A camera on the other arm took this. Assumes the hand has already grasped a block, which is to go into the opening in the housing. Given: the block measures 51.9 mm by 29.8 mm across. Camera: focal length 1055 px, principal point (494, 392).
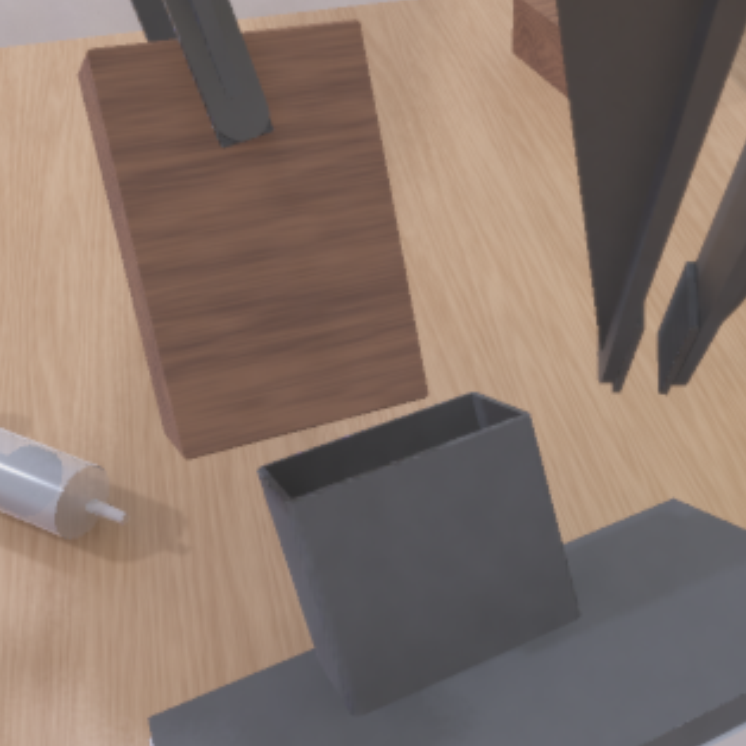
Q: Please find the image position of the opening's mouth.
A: (389, 441)
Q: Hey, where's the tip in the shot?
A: (295, 417)
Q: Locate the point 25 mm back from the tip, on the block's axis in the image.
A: (270, 304)
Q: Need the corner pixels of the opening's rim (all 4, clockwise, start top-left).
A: (263, 466), (470, 393), (523, 414), (291, 499)
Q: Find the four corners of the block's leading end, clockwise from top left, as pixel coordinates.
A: (167, 435), (383, 381), (425, 398), (187, 460)
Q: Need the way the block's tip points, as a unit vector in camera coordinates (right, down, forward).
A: [0.16, 0.96, 0.22]
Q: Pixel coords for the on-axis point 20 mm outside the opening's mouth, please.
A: (366, 359)
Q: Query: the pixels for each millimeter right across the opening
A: 4.3
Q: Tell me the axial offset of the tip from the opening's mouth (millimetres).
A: 14.0
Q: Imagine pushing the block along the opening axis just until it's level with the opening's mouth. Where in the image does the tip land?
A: (313, 476)
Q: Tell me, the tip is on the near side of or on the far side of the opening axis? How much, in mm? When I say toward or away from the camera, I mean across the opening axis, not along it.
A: 9.7 mm to the near side
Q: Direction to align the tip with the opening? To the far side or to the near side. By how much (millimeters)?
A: 9.7 mm to the far side
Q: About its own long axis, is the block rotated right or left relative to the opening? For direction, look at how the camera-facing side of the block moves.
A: Right
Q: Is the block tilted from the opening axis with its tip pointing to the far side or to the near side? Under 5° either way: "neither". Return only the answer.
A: neither
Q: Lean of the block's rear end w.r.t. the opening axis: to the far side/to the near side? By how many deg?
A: 1° to the far side
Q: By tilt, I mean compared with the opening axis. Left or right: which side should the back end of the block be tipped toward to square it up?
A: Left
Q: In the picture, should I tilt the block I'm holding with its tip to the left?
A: No
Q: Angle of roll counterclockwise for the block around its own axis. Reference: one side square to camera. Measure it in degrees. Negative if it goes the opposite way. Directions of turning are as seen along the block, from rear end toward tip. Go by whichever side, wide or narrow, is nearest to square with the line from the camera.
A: +12
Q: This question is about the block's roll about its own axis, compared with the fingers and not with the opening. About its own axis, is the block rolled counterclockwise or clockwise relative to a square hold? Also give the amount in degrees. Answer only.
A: 1° counterclockwise
